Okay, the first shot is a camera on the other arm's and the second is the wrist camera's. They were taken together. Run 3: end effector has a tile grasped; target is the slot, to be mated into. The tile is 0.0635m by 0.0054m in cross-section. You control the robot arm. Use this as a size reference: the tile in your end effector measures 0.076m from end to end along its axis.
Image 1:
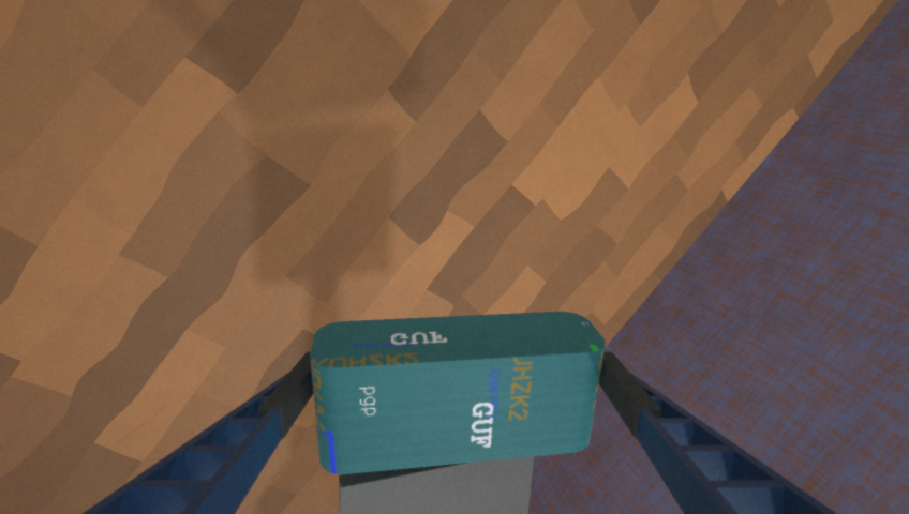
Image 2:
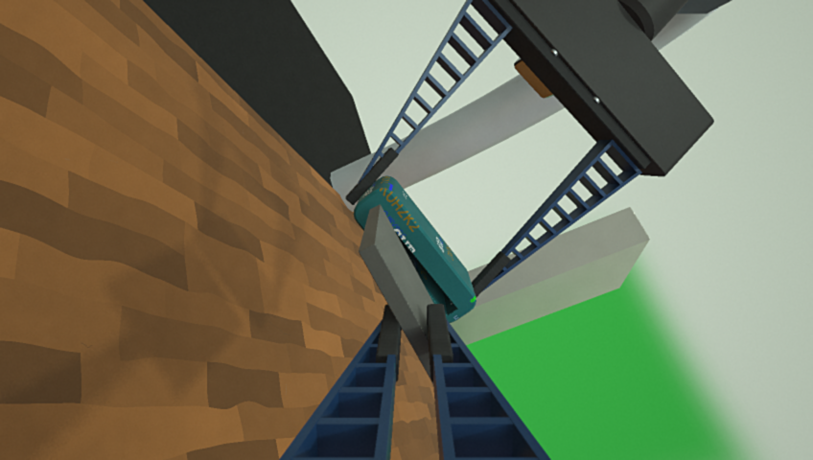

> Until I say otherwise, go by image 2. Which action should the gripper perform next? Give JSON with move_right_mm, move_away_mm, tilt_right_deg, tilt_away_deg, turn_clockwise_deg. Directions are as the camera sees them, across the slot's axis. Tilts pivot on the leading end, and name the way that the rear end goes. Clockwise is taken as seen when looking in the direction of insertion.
{"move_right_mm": 3.6, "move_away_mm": 4.8, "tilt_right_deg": -3, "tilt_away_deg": 5, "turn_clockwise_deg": -10}
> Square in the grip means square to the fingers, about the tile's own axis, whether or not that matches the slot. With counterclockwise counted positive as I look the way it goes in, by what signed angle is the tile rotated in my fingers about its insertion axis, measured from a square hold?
27°
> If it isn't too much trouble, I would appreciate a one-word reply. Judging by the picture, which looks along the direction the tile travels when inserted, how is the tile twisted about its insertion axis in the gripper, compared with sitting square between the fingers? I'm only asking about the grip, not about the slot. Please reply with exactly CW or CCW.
CCW
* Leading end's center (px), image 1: [441, 461]
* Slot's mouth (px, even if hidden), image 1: [461, 429]
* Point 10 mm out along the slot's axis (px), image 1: [460, 454]
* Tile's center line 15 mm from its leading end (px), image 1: [439, 500]
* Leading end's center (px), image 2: [407, 265]
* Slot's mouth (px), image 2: [414, 266]
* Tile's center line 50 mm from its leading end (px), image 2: [412, 305]
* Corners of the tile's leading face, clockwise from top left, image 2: [369, 209], [380, 204], [441, 318], [432, 323]
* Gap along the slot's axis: 11.8 mm
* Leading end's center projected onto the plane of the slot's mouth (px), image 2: [407, 256]
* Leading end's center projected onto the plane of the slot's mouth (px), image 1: [442, 431]
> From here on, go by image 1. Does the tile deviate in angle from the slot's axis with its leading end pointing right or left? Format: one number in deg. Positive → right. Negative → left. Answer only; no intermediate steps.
1
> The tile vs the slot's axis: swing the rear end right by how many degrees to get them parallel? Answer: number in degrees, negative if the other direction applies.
1
